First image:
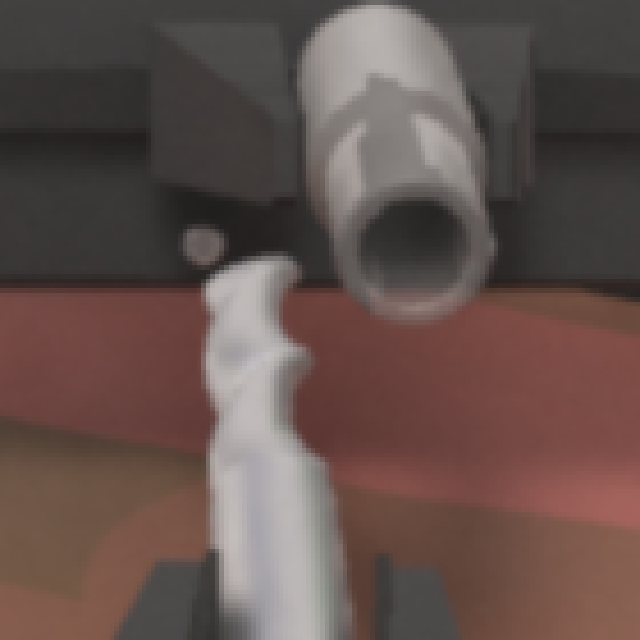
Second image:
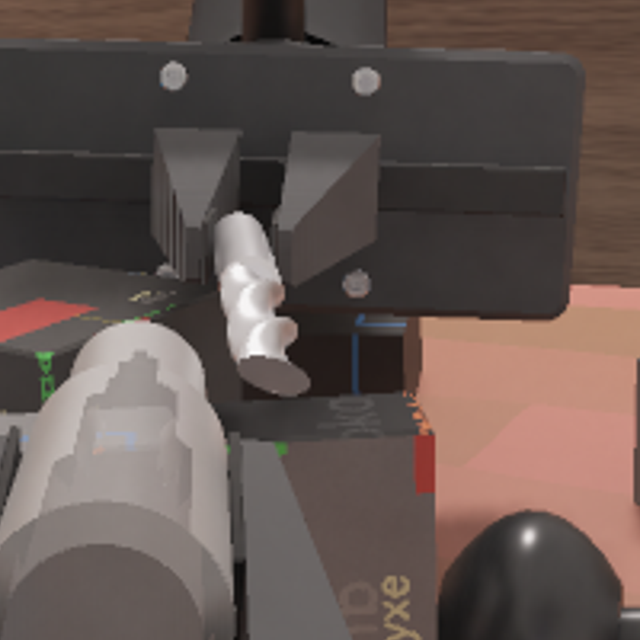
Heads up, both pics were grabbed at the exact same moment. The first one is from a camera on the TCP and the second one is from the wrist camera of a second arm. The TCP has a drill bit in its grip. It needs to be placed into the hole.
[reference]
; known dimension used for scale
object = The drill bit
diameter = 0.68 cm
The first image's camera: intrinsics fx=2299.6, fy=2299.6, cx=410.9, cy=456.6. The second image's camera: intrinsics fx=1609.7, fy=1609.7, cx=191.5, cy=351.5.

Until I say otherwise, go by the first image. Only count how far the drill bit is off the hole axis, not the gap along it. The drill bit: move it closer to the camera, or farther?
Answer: Farther
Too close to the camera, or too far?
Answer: Too close.
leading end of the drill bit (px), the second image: (273, 374)
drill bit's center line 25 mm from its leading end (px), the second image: (256, 311)
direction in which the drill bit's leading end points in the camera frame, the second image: [0.02, 0.25, -0.97]
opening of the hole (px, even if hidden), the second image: (137, 385)
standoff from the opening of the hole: 5.6 mm
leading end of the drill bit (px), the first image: (252, 282)
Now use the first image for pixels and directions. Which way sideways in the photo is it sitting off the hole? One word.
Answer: left
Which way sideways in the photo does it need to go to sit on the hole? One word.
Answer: right
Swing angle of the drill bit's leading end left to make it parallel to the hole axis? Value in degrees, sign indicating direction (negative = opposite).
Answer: -1.4
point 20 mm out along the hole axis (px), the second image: (145, 329)
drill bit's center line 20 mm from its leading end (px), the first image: (262, 390)
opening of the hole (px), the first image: (414, 253)
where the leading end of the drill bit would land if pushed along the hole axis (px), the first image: (252, 256)
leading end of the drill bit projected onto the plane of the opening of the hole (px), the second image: (276, 392)
